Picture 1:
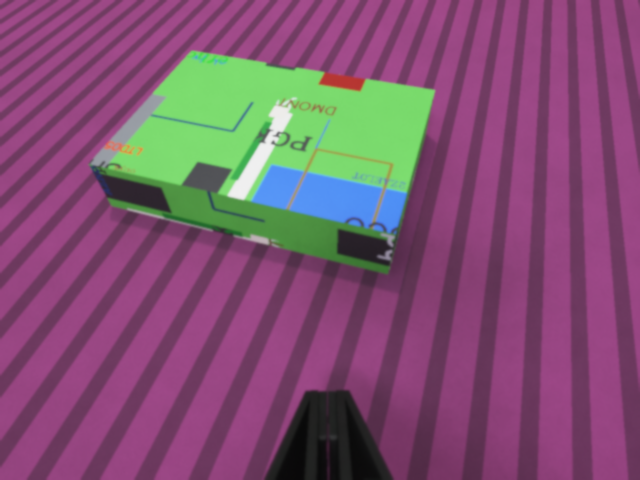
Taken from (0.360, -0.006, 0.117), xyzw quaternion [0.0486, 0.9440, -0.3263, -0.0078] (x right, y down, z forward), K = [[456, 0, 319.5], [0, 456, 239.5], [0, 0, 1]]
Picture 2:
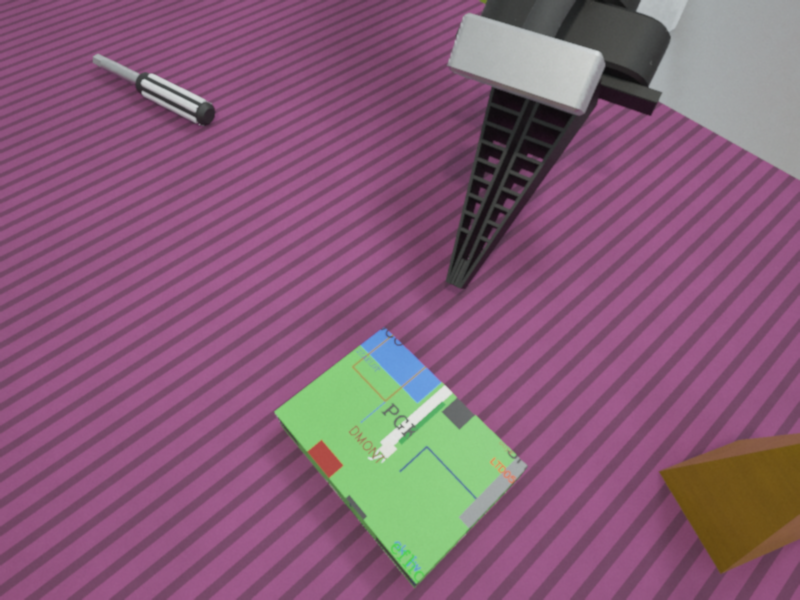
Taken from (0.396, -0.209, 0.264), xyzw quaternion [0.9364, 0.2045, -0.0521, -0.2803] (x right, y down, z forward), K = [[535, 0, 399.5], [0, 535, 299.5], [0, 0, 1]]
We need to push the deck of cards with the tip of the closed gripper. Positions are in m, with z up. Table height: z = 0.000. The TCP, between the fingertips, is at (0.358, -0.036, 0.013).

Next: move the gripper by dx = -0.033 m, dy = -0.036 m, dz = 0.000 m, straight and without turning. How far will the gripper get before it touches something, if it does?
All the way

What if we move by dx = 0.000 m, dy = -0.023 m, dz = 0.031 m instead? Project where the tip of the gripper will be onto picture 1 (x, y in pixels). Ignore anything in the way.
(314, 258)

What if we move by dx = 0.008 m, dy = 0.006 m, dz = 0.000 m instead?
(292, 454)

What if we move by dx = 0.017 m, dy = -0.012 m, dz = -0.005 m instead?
(252, 386)

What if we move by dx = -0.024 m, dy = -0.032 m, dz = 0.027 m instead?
(420, 226)
